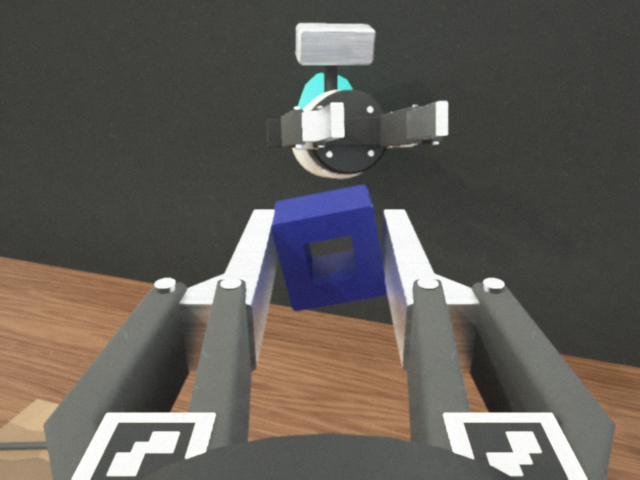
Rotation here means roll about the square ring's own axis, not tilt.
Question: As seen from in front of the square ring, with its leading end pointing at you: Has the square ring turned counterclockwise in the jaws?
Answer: no
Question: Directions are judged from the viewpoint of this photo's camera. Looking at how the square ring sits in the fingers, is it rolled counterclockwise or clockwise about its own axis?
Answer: counterclockwise
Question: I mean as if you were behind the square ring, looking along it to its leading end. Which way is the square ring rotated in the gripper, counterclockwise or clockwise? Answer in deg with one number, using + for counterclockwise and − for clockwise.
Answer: 11
